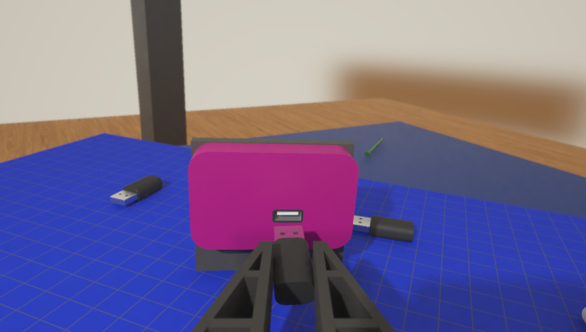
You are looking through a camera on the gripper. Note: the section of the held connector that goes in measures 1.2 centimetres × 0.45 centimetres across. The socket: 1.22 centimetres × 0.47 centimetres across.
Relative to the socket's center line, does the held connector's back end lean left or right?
left

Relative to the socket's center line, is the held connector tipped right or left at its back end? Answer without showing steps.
left

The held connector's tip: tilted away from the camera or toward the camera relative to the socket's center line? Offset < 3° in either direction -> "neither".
toward

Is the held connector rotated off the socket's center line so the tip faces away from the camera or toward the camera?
toward

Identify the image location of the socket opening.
x=287, y=216

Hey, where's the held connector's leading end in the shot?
x=288, y=230

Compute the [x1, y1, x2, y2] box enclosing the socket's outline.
[274, 211, 301, 220]

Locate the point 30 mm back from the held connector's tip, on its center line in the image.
x=293, y=279

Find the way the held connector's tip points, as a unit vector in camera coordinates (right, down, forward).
[-0.07, -0.43, 0.90]

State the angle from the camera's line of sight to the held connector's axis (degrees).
35°

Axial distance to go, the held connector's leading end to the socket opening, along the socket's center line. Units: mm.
13.9 mm

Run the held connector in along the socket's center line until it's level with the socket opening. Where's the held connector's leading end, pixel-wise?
x=285, y=215

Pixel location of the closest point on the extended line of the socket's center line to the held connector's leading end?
x=290, y=231
